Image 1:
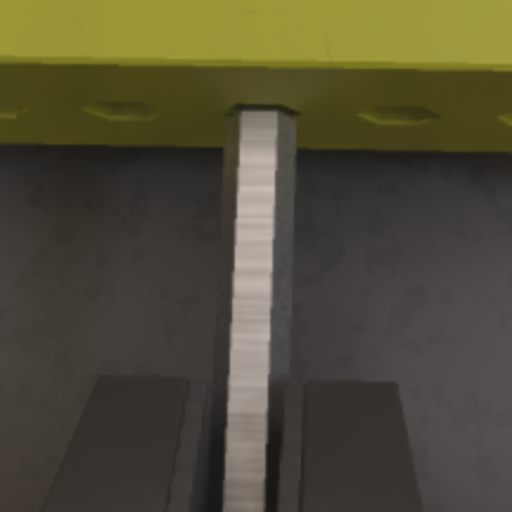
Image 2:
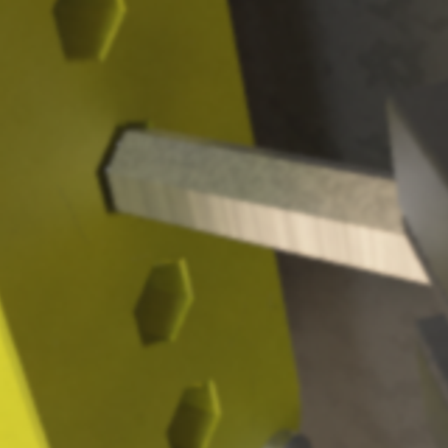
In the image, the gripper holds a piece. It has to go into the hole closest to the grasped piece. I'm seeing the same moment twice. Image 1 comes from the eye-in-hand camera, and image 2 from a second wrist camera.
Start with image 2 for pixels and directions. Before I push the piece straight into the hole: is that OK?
Yes. It's lined up and straight, so slide it straight in.
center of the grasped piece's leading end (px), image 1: [261, 115]
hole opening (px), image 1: [261, 113]
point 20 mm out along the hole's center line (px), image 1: [252, 359]
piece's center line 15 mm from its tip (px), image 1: [254, 296]
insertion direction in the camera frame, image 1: [0.02, -0.93, 0.36]
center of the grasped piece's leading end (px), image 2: [131, 168]
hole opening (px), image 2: [129, 168]
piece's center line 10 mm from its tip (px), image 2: [263, 195]
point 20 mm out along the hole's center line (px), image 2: [415, 226]
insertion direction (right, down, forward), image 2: [-0.69, -0.23, 0.68]
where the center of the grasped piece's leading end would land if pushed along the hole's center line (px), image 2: [129, 168]
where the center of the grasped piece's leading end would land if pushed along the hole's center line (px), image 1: [261, 113]
